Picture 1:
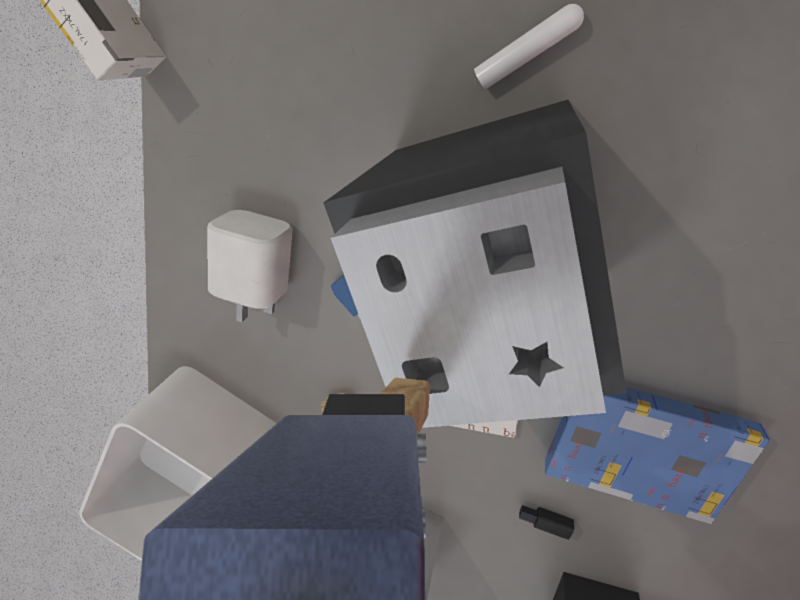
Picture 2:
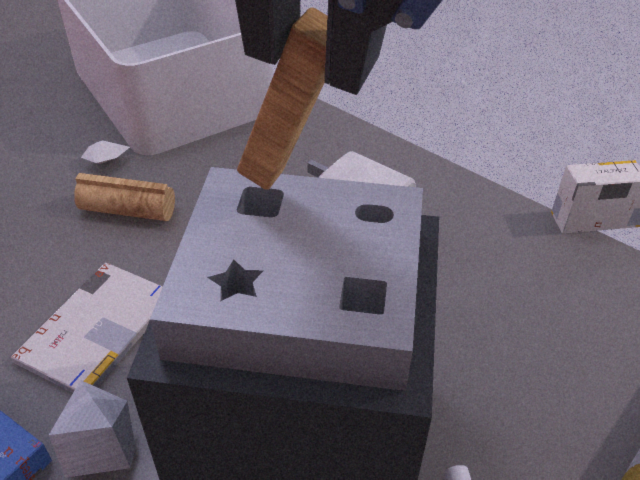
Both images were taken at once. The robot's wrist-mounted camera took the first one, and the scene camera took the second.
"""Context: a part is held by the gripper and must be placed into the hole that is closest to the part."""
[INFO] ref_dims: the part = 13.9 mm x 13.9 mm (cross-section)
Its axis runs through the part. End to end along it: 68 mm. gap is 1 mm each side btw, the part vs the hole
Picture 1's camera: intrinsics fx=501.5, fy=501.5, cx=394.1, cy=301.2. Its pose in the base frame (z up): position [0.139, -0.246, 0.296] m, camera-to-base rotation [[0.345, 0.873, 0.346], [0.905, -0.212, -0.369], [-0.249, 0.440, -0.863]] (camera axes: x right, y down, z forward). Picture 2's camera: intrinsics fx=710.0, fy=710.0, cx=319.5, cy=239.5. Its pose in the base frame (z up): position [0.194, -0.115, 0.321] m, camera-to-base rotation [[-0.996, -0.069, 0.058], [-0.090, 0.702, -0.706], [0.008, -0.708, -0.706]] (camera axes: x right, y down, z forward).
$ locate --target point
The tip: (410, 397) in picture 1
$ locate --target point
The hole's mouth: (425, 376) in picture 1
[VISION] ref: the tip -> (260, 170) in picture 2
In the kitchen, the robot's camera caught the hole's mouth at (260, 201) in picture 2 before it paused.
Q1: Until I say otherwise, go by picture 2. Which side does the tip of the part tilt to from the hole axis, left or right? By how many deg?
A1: left, 18°
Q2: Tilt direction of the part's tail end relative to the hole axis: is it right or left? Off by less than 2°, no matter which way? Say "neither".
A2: right
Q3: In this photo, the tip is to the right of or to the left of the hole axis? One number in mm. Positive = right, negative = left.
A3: +1
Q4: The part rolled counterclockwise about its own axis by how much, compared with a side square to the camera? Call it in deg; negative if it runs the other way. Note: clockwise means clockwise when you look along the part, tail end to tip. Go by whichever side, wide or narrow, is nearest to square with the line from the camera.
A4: -11
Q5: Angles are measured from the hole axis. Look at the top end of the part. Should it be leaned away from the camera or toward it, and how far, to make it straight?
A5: Away from the camera, 12 degrees
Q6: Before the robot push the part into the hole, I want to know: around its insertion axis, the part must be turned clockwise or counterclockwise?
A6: Counterclockwise
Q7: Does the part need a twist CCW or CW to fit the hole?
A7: It needs a 16° twist CCW.
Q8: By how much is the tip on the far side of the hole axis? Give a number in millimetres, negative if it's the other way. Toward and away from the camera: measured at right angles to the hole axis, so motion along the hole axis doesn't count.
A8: +3
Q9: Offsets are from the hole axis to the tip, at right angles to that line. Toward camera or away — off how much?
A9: 3 mm away from the camera.
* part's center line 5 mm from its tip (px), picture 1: (407, 401)
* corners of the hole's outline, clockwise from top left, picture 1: (399, 361), (439, 356), (451, 391), (411, 395)
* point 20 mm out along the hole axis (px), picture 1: (413, 409)
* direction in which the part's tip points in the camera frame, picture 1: [0.22, -0.09, 0.97]
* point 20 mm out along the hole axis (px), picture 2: (257, 159)
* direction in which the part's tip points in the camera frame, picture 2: [-0.33, 0.54, 0.78]
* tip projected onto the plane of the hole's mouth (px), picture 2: (261, 196)
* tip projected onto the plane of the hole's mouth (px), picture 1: (417, 378)
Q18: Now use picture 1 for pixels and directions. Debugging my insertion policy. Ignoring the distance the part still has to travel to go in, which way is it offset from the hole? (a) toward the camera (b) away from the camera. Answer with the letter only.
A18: b
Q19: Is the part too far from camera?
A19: Yes
